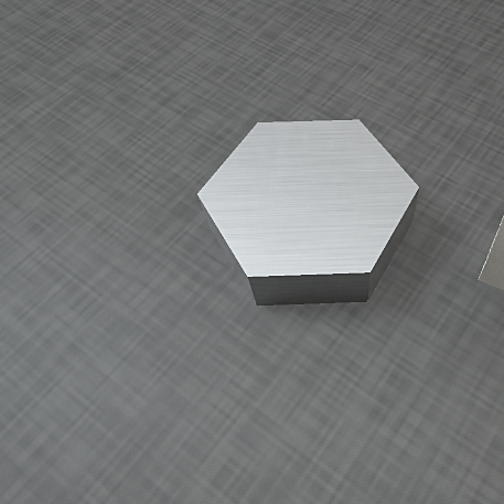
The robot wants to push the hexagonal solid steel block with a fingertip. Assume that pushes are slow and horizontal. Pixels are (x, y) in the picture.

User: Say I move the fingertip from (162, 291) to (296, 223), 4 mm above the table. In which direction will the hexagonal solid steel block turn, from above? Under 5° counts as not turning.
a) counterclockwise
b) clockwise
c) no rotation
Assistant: c
